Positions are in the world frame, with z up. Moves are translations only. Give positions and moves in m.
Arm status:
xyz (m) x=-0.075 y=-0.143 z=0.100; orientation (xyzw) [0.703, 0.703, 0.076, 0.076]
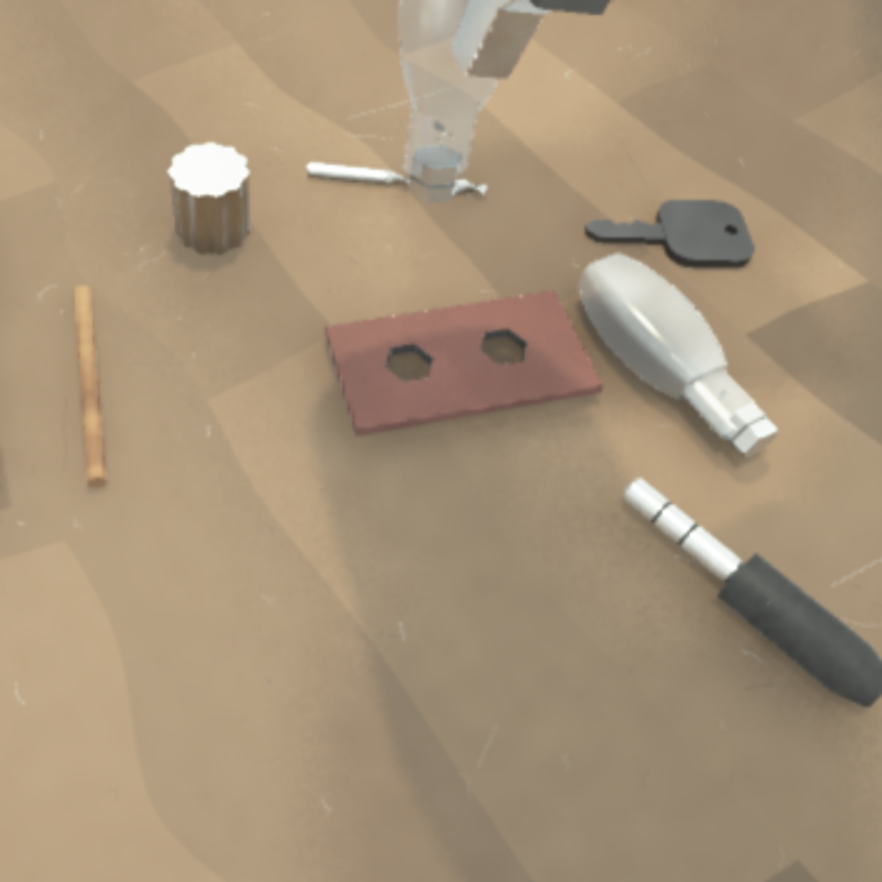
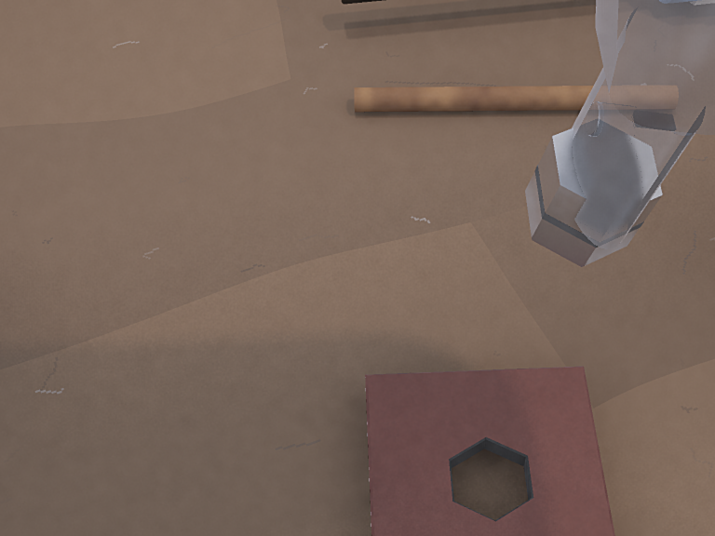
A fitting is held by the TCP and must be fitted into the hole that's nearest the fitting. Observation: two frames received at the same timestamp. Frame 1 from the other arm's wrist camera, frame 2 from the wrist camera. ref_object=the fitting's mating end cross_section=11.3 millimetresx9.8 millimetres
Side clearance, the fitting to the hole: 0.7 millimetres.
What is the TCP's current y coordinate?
-0.143
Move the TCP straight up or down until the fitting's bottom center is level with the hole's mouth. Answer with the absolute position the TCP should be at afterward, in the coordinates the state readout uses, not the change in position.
x=-0.075 y=-0.143 z=0.043
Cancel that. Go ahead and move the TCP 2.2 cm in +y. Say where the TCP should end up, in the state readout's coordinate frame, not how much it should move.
x=-0.075 y=-0.121 z=0.100
